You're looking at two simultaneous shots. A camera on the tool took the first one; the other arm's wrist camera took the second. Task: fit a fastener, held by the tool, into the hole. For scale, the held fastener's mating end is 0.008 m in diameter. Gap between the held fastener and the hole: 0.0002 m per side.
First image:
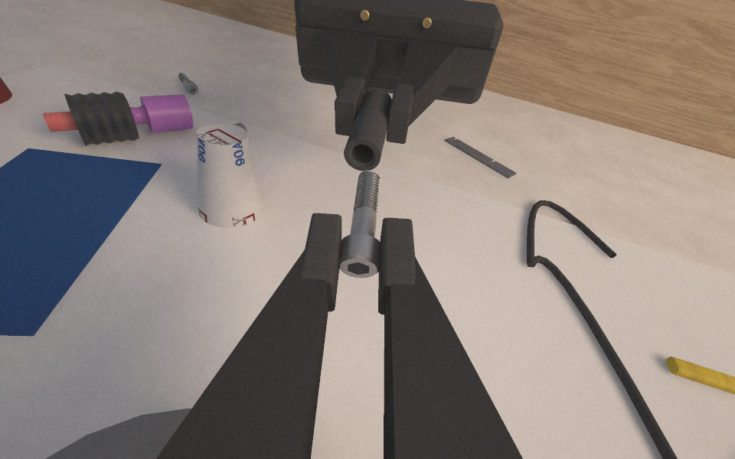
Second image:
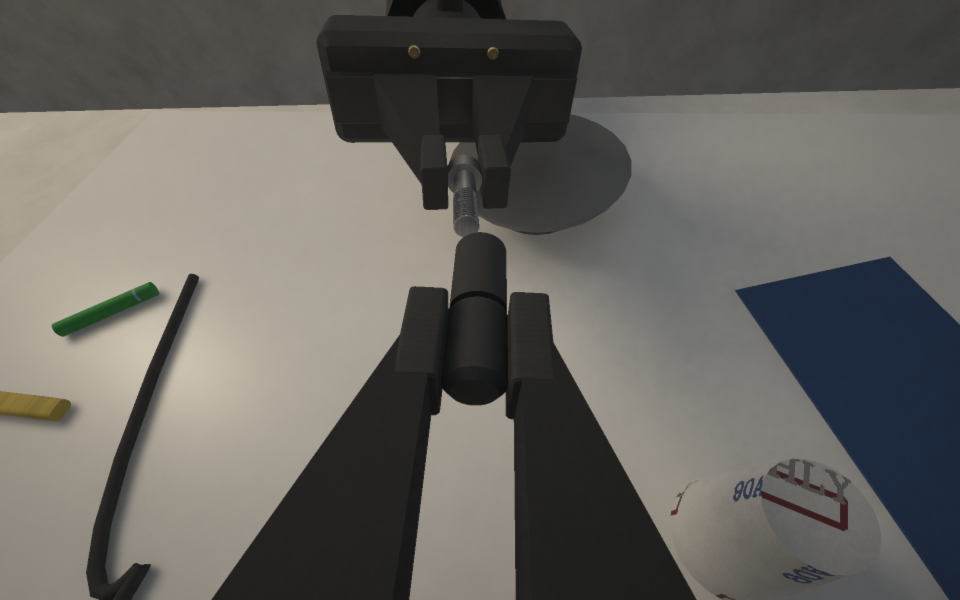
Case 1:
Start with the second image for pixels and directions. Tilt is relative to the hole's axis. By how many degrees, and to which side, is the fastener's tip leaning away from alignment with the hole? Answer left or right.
4 degrees, right

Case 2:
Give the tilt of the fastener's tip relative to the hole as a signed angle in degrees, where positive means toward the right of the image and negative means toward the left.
+4°

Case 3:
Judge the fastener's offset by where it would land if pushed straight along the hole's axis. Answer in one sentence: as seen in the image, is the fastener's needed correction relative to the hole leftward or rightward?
Its needed correction is rightward.

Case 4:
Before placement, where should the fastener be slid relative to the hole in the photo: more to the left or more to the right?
It should be slid more to the right.

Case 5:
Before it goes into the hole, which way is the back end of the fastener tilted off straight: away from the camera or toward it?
The back end is tilted 5° away from the camera.

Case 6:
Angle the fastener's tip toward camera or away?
away

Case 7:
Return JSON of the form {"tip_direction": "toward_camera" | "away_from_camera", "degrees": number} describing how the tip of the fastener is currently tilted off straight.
{"tip_direction": "toward_camera", "degrees": 5}
